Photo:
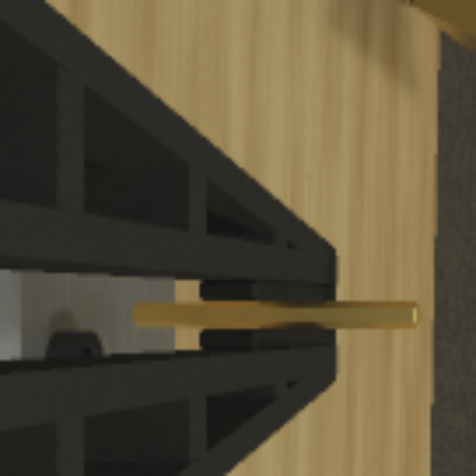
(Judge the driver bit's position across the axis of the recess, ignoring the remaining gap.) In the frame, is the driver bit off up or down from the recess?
up
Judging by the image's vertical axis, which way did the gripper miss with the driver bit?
Up
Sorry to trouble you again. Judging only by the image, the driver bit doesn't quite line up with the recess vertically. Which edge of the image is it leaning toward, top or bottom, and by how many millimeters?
Top, 5.5 mm
